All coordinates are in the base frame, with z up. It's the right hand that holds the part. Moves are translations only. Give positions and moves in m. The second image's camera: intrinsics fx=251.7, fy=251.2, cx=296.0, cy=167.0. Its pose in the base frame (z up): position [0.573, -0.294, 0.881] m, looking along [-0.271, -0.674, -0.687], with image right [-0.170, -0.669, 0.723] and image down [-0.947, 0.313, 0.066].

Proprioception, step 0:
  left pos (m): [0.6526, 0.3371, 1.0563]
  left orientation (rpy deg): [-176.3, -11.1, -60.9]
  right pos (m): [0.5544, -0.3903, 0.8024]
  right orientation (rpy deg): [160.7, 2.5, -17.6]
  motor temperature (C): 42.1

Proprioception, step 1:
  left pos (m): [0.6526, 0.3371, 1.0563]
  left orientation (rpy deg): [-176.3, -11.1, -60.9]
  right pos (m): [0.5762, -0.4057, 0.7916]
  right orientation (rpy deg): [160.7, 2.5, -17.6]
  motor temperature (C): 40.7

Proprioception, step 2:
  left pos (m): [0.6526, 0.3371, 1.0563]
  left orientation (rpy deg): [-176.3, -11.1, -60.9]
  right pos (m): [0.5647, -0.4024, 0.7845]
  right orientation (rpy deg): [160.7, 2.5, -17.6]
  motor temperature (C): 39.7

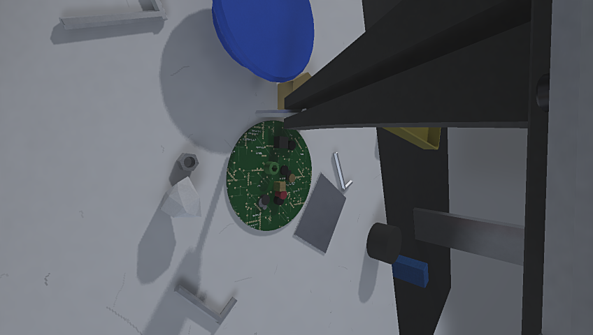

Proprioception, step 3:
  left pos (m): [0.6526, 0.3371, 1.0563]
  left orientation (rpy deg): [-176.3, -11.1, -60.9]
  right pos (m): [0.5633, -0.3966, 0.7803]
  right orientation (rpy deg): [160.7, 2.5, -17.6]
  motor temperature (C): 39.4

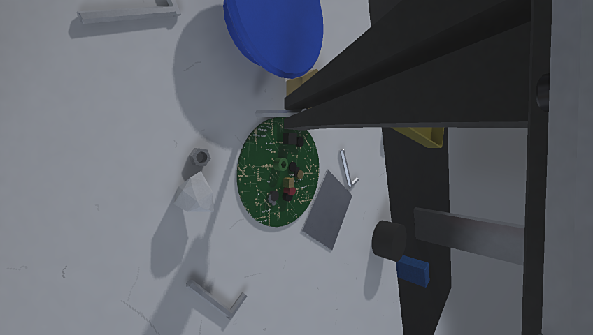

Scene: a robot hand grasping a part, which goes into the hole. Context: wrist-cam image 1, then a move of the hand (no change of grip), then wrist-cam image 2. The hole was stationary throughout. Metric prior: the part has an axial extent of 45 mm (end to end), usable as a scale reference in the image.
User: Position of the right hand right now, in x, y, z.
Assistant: [0.5633, -0.3966, 0.7803]
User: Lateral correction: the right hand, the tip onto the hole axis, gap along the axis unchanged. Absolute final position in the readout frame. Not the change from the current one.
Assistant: [0.5239, -0.4125, 0.7803]
